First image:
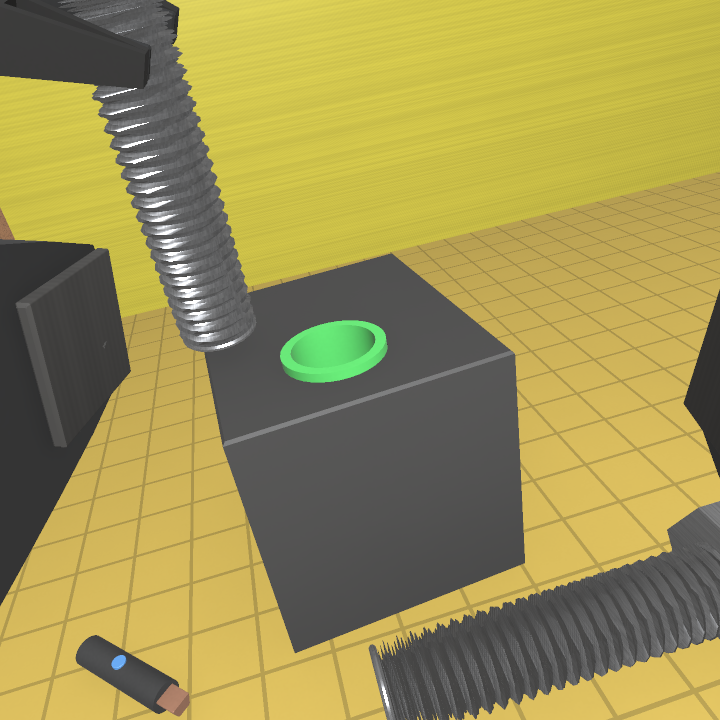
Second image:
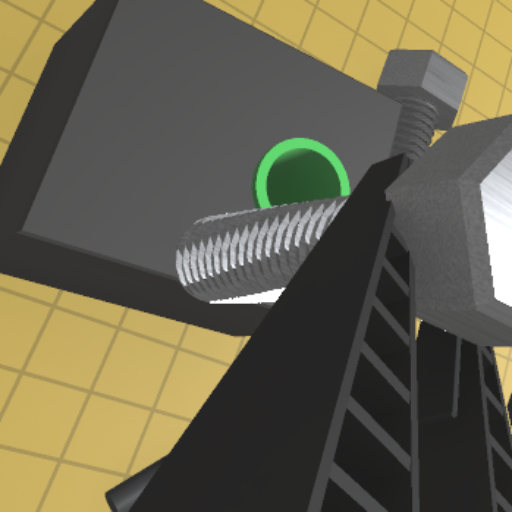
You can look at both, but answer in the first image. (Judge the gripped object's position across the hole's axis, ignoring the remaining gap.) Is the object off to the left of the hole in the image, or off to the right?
It's off to the left.
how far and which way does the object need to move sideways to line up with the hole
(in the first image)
26.4 mm right
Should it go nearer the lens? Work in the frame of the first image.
Yes
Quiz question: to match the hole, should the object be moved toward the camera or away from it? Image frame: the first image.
Toward it
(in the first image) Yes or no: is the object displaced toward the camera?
No
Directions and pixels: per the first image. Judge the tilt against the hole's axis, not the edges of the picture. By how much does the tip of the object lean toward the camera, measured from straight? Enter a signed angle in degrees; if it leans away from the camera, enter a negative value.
-7°
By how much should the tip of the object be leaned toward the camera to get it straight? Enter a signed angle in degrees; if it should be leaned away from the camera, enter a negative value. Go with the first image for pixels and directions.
7°
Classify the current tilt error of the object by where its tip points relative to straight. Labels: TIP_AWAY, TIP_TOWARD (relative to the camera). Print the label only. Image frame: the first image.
TIP_AWAY
